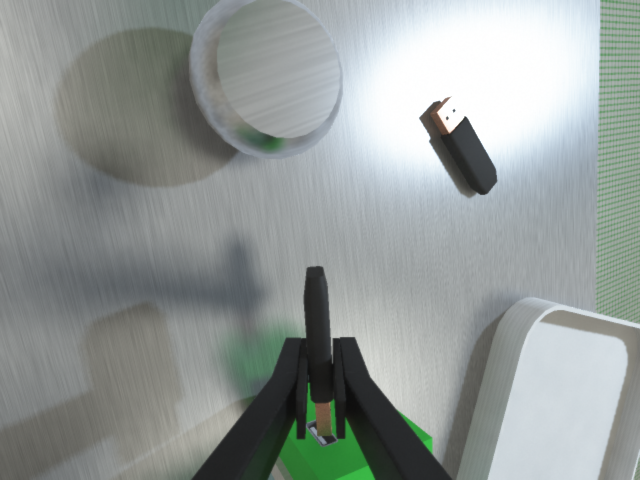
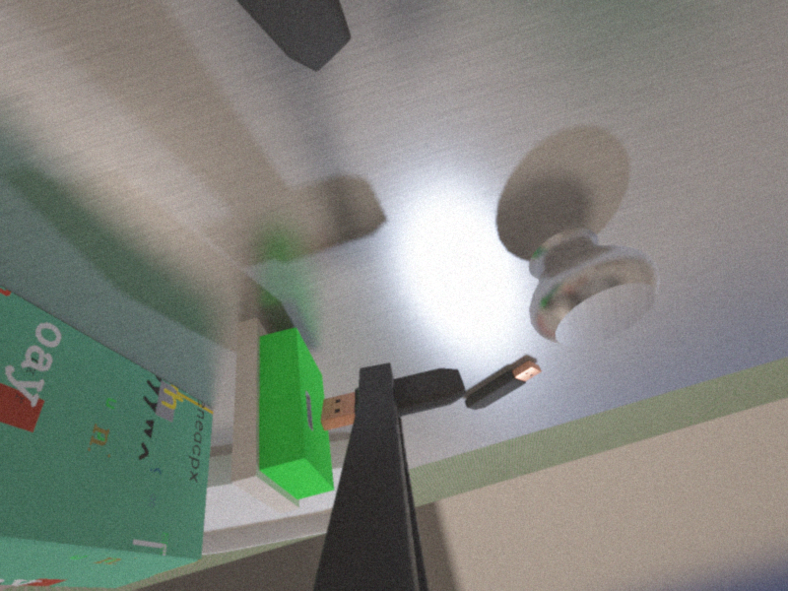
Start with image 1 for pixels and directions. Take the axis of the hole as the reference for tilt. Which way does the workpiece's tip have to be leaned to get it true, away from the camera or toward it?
Toward

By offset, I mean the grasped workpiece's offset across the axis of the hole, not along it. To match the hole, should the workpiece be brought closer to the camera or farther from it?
Farther

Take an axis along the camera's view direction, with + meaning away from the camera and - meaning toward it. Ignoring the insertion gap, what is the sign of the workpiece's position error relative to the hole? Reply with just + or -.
-

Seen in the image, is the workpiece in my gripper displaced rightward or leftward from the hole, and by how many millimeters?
Rightward, 1.3 mm

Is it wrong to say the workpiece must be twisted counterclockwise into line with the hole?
No

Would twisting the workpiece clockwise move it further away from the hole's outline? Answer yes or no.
Yes

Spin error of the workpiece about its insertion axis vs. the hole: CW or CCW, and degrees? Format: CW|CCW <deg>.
CW 27
